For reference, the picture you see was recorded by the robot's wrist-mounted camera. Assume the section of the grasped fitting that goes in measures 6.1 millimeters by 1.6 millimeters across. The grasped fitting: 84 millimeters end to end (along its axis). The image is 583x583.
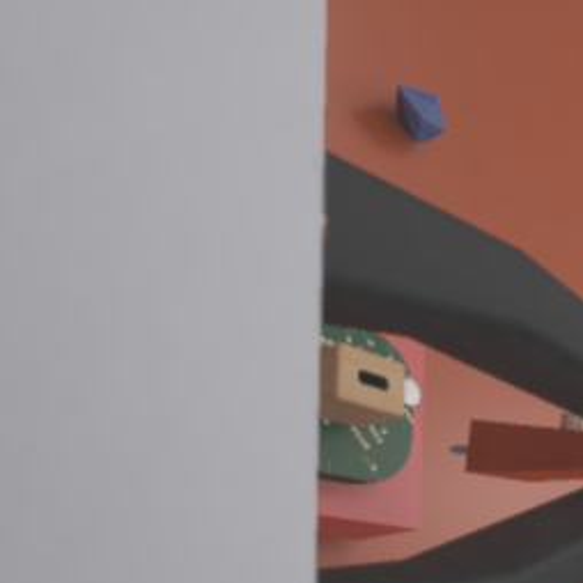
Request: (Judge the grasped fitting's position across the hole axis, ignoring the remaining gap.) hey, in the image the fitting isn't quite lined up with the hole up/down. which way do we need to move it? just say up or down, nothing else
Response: up

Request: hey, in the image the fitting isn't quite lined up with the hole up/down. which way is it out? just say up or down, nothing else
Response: down

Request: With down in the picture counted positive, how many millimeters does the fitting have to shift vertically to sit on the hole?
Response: -18 mm

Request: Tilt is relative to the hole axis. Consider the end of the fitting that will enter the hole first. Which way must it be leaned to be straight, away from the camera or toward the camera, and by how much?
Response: Toward the camera, 6.3°

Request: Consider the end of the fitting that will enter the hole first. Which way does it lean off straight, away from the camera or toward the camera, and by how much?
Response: Away from the camera, 6.3°

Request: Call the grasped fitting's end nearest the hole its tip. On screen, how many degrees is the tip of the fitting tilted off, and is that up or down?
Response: 9.7°, up

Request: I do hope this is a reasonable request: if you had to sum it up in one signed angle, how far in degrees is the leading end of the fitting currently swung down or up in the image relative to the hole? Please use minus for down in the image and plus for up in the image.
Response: +9.7°

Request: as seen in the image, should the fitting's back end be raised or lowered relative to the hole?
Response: it should be raised.

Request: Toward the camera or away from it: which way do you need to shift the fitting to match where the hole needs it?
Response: Toward
